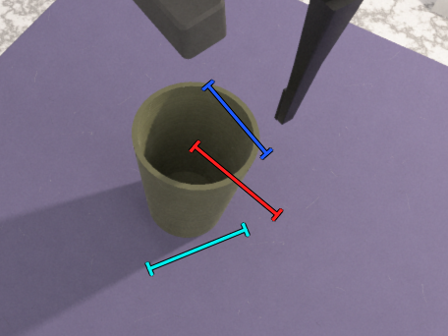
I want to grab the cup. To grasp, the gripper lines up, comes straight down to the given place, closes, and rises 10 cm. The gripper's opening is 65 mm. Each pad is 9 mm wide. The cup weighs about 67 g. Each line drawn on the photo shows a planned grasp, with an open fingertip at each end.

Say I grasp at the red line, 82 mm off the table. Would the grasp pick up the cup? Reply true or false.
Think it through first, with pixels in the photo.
Open fingertips: (194, 146) and (277, 214)
Way in: clear.
The fingers overlap it by 13 mm from their tips.
Width at the pads: 4 mm
Once gripped, the pads press on it head-on.
Weight: about 67 g
Center of mass: (189, 172), 37 mm horizontally from the middle of where it's gripped
The pads can hold that.
Answer: true
